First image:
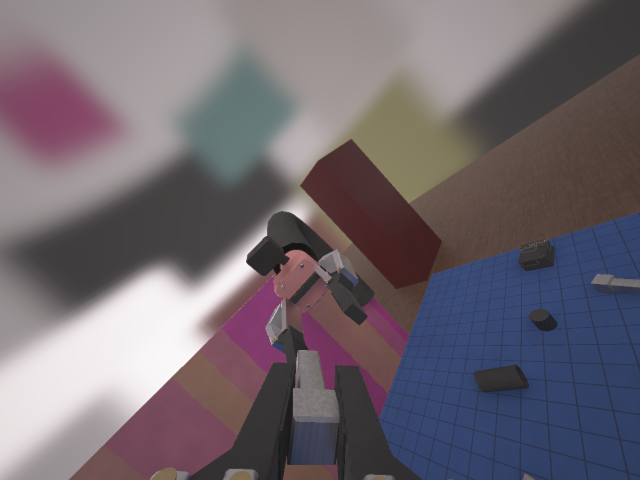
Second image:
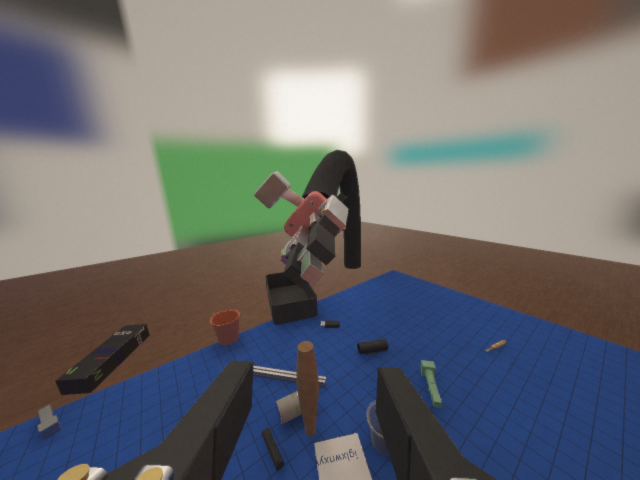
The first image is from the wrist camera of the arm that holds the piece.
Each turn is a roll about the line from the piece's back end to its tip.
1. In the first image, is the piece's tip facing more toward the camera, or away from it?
Away
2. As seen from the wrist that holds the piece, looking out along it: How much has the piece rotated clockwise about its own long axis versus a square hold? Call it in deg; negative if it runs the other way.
5
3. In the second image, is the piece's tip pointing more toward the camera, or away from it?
Toward
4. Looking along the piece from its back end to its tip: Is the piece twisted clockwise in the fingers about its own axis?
Yes
